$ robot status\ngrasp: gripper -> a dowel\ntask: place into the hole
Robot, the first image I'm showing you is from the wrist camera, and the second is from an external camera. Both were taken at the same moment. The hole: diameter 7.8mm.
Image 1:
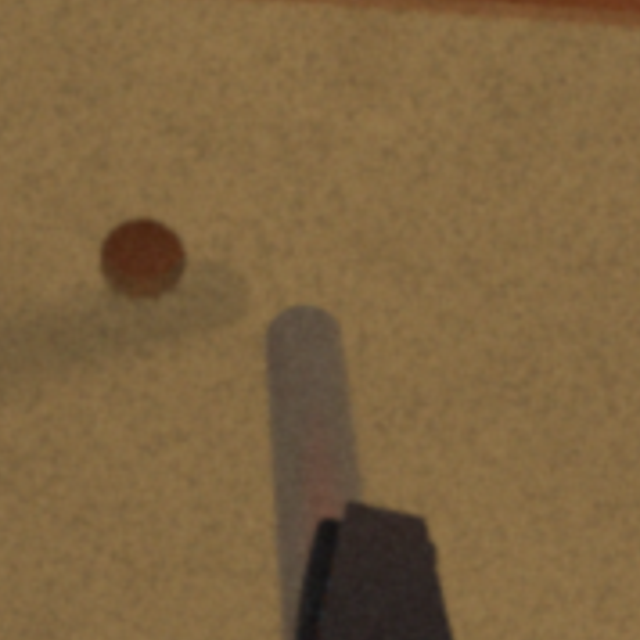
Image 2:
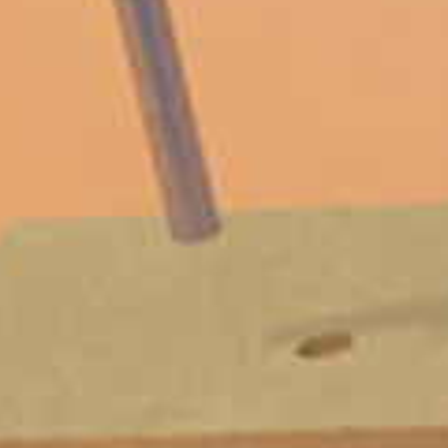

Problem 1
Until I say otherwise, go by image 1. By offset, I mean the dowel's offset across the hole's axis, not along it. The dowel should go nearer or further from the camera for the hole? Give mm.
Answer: Nearer, 1.2 mm.
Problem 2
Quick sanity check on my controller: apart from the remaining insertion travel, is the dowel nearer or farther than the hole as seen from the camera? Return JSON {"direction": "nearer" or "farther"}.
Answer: {"direction": "farther"}
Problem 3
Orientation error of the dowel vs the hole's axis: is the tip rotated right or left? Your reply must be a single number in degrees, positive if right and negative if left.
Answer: 0
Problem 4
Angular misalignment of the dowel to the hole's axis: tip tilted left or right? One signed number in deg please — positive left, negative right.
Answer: 0
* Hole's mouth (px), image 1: (142, 260)
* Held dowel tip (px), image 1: (303, 341)
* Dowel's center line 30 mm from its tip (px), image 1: (318, 492)
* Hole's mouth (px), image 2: (324, 344)
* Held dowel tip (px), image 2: (196, 233)
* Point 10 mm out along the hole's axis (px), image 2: (308, 277)
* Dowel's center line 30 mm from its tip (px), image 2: (145, 22)
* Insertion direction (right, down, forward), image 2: [0.10, 0.85, 0.52]
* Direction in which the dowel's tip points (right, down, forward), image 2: [0.10, 0.85, 0.52]
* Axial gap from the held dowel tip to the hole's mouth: 17.0 mm
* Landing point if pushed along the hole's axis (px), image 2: (224, 347)
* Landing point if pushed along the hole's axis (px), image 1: (297, 270)
